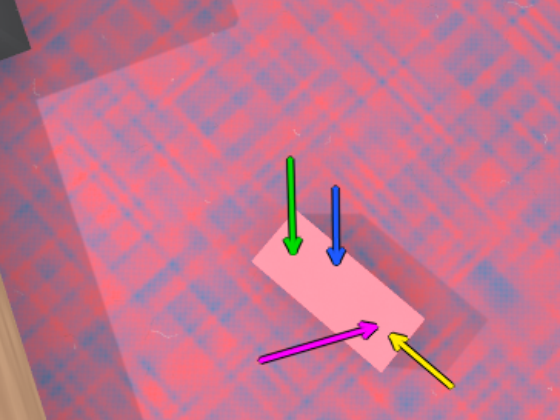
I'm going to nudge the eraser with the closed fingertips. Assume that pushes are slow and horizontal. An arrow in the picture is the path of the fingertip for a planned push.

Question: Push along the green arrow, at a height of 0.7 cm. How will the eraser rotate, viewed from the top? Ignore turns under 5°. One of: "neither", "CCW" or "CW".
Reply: CCW
